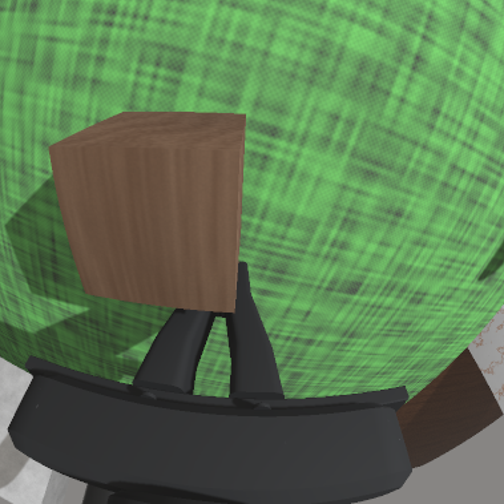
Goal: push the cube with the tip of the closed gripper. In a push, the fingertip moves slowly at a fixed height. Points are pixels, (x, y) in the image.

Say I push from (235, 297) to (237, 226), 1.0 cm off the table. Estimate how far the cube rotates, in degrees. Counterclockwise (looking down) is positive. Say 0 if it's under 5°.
11
